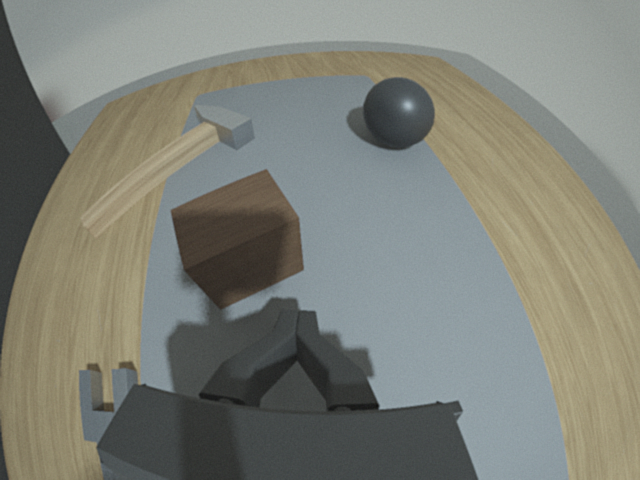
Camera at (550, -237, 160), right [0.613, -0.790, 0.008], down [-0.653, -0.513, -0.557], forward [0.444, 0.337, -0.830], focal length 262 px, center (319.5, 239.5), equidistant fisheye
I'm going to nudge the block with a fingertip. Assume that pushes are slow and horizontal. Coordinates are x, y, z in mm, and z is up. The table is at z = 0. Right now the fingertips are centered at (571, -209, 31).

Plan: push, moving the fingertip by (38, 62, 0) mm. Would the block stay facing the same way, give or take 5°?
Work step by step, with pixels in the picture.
The push goes from (299, 325) to (263, 218).
In the picture, it goes mostly up.
The center of mass is at (240, 242).
The push's line passes right of the center of mass.
Pushing up, right of the center of mass, turns it counterclockwise.
Answer: No.

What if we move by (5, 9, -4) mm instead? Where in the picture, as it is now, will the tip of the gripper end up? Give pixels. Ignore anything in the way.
(292, 310)

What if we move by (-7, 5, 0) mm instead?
(282, 329)

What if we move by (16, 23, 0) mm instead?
(285, 278)

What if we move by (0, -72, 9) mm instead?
(422, 406)
